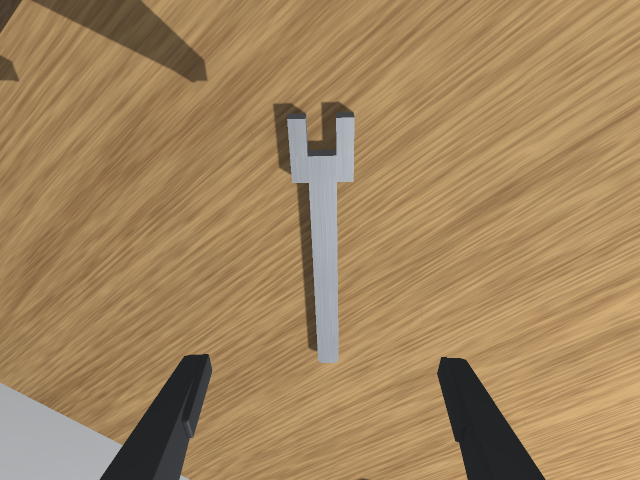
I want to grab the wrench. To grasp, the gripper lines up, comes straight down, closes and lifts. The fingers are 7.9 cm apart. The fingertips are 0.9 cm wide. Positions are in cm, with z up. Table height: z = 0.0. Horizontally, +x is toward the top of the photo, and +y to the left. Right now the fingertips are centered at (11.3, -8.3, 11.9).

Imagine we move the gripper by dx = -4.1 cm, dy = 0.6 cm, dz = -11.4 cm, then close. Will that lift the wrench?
Yes

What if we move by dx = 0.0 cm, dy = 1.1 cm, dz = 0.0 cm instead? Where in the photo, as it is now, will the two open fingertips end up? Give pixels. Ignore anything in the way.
(180, 361) and (408, 364)

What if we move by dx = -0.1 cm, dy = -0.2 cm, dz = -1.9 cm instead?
(228, 323) and (432, 326)

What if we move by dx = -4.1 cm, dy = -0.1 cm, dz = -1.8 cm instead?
(237, 390) and (416, 392)

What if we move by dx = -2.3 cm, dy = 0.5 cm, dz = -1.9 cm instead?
(218, 361) and (407, 363)
